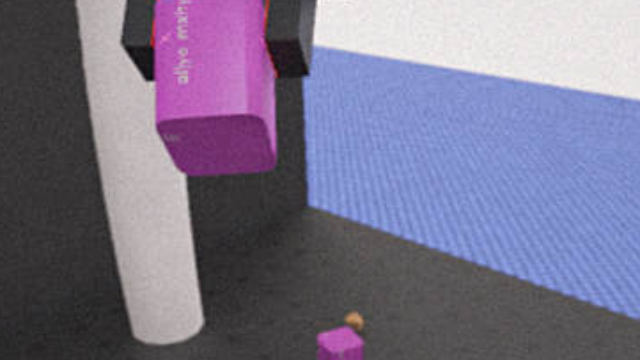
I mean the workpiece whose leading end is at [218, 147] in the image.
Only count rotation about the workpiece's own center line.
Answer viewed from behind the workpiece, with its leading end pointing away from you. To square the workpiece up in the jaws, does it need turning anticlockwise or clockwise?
clockwise
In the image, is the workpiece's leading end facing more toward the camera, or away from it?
toward
